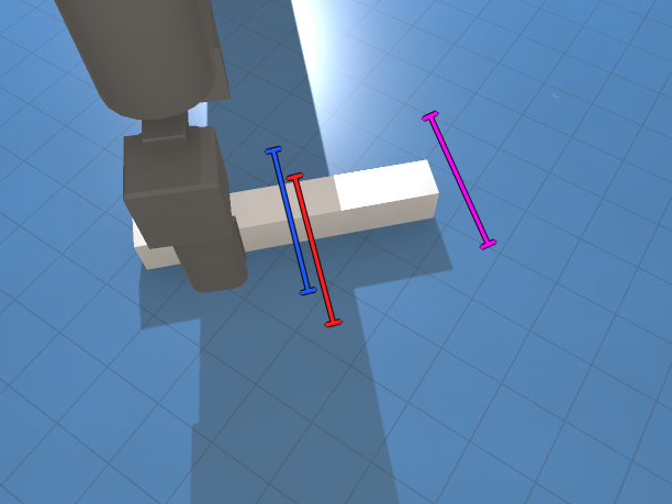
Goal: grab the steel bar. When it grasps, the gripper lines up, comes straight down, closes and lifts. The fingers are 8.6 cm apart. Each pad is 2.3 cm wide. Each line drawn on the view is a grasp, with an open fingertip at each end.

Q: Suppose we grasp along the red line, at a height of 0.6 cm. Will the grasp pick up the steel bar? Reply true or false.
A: true
